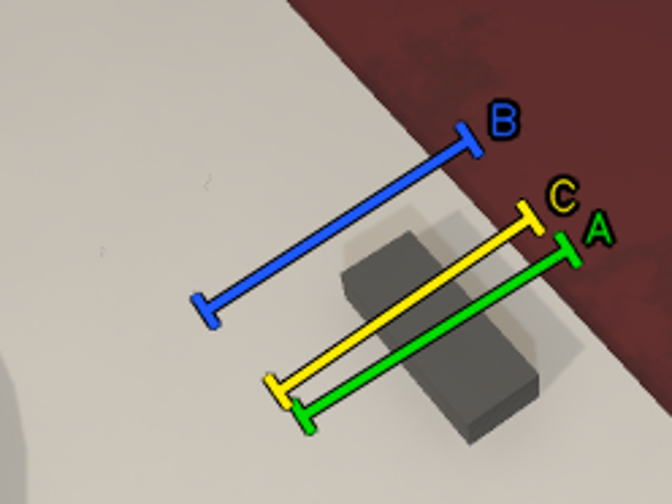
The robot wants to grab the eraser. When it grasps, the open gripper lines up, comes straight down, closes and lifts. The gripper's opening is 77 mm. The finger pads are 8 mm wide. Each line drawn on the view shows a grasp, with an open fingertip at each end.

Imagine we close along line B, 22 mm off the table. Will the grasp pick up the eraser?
No
